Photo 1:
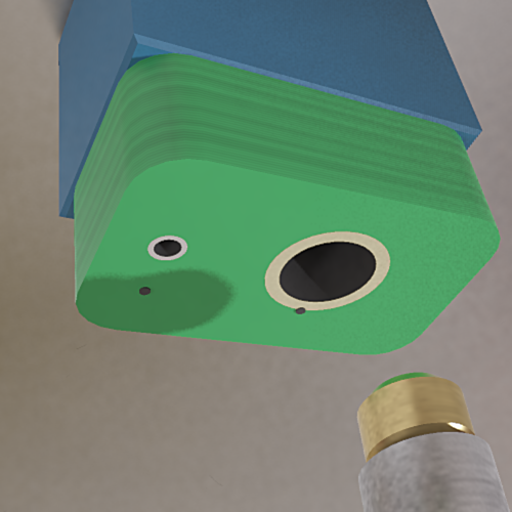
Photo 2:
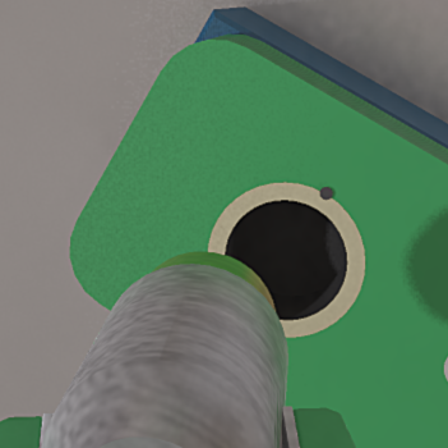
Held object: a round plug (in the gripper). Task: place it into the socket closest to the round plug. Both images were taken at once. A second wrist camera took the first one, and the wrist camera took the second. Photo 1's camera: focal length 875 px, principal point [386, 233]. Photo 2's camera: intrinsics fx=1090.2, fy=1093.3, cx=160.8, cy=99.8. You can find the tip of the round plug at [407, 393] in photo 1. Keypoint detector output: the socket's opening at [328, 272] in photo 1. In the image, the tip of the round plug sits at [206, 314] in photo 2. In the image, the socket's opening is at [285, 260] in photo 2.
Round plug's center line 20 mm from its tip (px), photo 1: [433, 502]
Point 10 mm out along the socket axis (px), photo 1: [338, 315]
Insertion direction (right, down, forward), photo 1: [-0.23, -0.76, 0.61]
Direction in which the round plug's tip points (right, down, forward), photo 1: [-0.19, -0.73, 0.65]
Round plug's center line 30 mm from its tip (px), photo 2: [176, 413]
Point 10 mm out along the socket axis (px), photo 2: [280, 276]
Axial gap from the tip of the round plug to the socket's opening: 29 mm
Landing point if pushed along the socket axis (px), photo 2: [231, 261]
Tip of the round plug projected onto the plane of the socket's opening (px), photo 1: [370, 263]
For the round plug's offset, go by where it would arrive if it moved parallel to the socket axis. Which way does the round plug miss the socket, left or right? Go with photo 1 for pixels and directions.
right
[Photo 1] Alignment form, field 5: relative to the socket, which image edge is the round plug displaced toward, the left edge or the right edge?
Right edge
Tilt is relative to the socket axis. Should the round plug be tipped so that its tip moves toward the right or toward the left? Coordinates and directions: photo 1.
Its tip should move toward the left.
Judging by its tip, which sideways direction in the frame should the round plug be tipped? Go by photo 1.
Left
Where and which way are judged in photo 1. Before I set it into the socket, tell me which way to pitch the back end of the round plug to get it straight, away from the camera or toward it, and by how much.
Away from the camera by 3.3°
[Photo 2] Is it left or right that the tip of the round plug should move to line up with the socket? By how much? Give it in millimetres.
Right, 8 mm
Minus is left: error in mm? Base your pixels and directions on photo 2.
-8 mm
